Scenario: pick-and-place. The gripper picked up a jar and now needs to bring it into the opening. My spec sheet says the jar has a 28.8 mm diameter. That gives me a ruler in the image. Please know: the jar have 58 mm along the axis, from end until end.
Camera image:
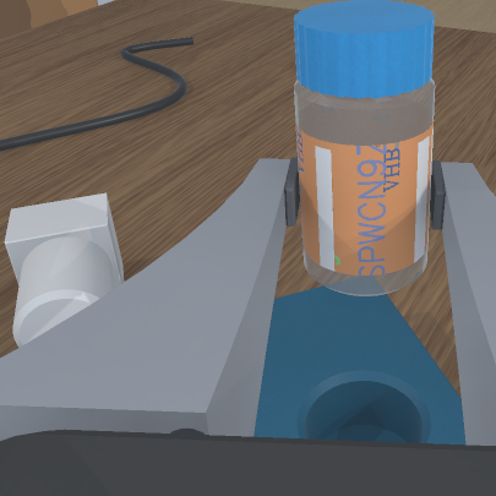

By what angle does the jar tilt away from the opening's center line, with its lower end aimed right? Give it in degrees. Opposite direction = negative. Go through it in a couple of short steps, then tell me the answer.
Lower end at [365, 264]
50 mm back along its center line: [363, 56]
If it were straight, that would be at [363, 60]
The difference has a component of 0.1 px right
At about 5.03 px/mm, that's 0.1 / 5.03 = 0.0 mm
Its upper end leans asin(0.0 / 50) = 0° that way
=> 0
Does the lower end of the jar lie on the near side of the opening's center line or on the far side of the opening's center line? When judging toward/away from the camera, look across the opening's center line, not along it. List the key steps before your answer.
Lower end at [365, 264], opening at [363, 419]
Gap along the axis ≈ 43.5 mm
Pushed straight in, it lands at [366, 395]
Its miss has a component of 23.7 px to the far side
Scale that way ≈ 3.0 px/mm
Offset = 23.7 / 3.0 = 7.9 mm
=> far side
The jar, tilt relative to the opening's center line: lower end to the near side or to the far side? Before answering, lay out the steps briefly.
If it were straight, the jar would be seen about 53° from end-on
It's seen about 56° from end-on
Its upper end leans 56 - 53 = 3° to the far side, so its lower end points to the near side
=> near side
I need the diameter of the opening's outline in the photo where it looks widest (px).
118
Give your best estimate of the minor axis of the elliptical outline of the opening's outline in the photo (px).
94
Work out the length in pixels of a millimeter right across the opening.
3.9
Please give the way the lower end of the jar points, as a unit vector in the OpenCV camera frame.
[0.03, 0.88, 0.47]
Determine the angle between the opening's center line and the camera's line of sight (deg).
41
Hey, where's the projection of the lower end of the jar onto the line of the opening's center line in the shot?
[362, 285]
